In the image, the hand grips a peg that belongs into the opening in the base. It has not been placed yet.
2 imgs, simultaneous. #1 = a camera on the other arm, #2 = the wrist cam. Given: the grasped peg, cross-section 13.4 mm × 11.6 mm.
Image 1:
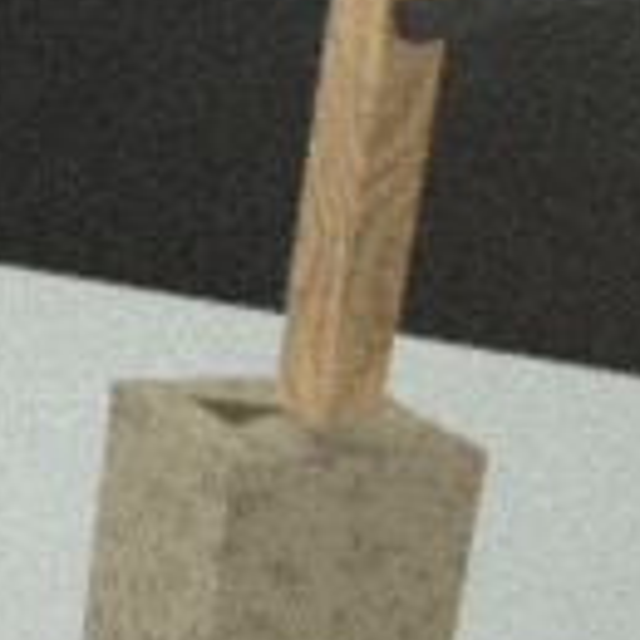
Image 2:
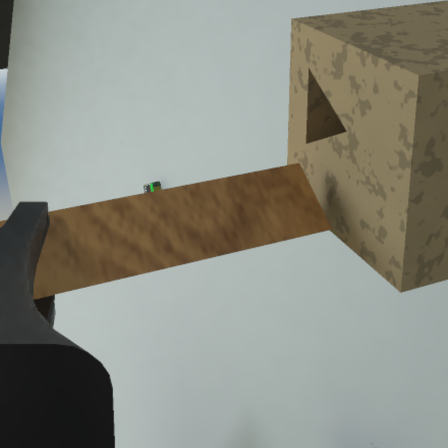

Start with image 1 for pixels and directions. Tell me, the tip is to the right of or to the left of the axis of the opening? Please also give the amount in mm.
right, 10.9 mm
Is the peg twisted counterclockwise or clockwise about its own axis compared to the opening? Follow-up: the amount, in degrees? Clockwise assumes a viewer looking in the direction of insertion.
clockwise, 2°
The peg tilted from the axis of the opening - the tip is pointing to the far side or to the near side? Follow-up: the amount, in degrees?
0°
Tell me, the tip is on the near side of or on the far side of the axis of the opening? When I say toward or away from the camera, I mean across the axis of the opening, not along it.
near side
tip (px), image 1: (325, 414)
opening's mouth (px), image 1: (236, 409)
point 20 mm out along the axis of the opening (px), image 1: (258, 252)
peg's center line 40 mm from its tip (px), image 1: (378, 75)
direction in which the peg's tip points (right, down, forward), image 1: [-0.08, 0.90, 0.43]
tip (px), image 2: (308, 206)
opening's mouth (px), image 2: (319, 114)
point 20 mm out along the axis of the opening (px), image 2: (214, 132)
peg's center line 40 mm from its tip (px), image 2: (83, 256)
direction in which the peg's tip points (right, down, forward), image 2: [0.93, -0.12, 0.35]
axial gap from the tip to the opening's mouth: 3.9 mm
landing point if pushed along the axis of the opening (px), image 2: (327, 202)
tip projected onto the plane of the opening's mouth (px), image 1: (320, 444)
